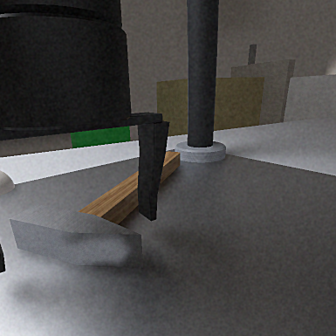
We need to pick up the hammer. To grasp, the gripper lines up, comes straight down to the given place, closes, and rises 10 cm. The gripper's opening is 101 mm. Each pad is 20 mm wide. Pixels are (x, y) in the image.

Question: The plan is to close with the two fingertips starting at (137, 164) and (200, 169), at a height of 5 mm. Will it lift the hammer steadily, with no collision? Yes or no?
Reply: No
